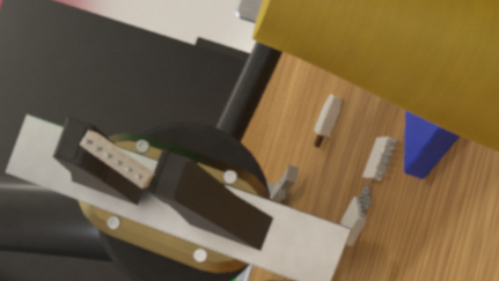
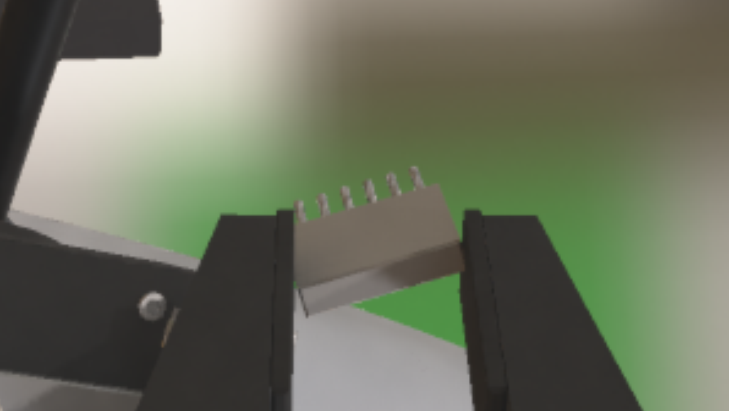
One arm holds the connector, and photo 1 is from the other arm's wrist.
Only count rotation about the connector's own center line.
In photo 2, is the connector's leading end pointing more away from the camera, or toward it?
Away
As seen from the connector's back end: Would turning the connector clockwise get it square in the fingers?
Yes
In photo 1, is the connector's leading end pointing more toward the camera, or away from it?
Toward
